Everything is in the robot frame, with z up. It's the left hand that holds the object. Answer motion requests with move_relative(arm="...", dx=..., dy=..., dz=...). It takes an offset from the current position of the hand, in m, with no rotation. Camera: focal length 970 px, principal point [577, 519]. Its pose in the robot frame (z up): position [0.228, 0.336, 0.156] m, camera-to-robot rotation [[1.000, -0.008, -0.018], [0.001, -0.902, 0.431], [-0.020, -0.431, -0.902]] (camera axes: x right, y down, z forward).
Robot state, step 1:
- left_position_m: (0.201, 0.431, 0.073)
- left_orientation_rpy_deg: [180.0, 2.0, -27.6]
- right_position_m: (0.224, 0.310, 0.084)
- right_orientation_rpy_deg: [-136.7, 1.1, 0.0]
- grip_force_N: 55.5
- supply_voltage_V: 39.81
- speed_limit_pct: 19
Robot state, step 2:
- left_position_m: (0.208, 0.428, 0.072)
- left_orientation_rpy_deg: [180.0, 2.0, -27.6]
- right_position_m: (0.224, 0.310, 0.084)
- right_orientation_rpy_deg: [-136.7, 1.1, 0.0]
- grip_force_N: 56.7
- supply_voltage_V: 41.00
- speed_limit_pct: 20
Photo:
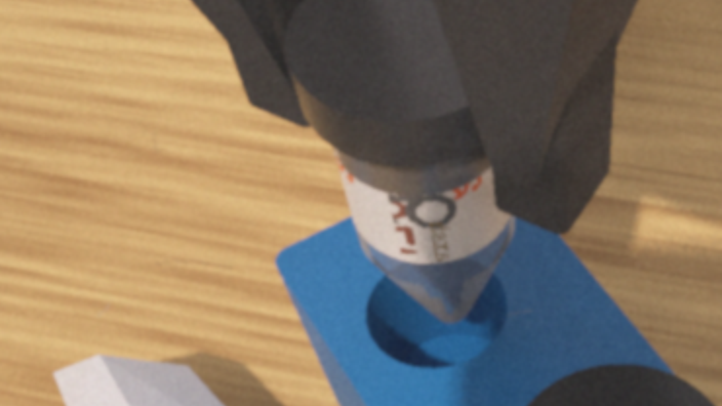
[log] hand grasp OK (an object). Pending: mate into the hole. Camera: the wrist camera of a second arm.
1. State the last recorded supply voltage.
41.00 V

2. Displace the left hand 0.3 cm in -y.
move_relative(arm="left", dx=0.000, dy=-0.003, dz=0.000)
